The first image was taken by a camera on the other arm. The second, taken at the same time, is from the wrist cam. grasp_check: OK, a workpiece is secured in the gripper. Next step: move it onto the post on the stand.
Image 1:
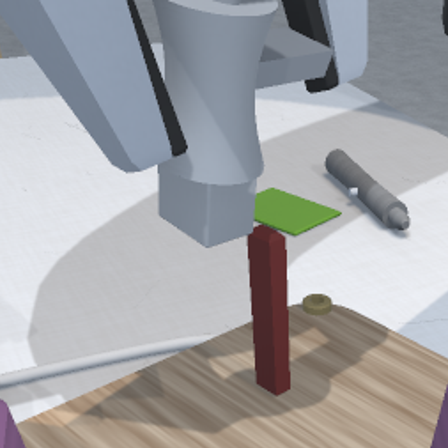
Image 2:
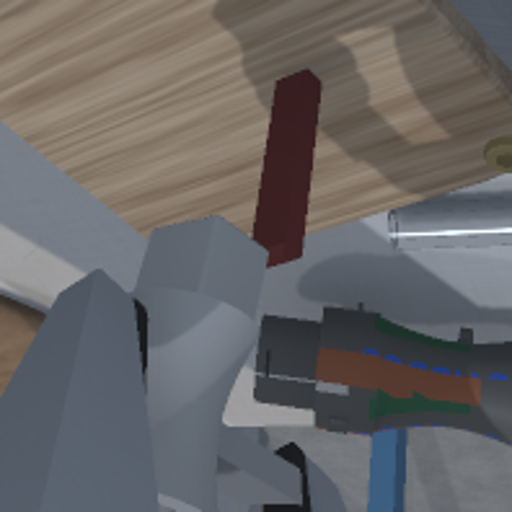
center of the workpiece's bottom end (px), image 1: (205, 225)
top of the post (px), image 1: (265, 229)
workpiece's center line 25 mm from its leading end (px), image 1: (212, 12)
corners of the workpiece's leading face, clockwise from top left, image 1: (156, 215), (205, 201), (254, 234), (206, 250)
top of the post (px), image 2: (274, 261)
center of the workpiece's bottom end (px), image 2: (210, 239)
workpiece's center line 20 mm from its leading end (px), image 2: (161, 431)
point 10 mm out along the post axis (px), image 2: (263, 343)
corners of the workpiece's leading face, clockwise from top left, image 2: (149, 227), (219, 212), (271, 251), (202, 263)
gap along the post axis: 3.6 mm
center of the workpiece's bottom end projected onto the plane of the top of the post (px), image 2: (215, 211)
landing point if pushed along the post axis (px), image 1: (208, 250)
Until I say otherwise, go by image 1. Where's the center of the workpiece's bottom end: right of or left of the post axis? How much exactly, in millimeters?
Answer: left, 8.3 mm
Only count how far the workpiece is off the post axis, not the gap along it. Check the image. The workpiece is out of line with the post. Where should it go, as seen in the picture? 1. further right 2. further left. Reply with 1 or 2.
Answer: 1
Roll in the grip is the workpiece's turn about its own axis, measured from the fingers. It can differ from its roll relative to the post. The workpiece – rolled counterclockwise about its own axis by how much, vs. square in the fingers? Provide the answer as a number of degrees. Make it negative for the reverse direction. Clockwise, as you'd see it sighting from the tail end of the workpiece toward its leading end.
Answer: -0.1
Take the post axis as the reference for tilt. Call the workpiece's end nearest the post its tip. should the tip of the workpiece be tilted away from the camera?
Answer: no
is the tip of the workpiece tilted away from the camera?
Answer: yes
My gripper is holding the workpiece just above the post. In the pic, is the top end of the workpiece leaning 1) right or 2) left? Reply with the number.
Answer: 1
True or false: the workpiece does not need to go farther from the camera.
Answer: False
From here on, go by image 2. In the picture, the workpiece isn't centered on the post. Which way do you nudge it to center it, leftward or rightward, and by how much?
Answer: Rightward, 7.2 mm
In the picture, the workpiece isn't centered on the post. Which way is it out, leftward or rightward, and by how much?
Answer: Leftward, 7.2 mm
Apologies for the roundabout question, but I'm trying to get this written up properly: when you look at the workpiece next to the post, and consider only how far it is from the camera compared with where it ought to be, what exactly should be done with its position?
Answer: Move it farther from the camera
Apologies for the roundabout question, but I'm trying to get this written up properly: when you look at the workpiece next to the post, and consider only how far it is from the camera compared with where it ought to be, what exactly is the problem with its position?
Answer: It's too close to the camera
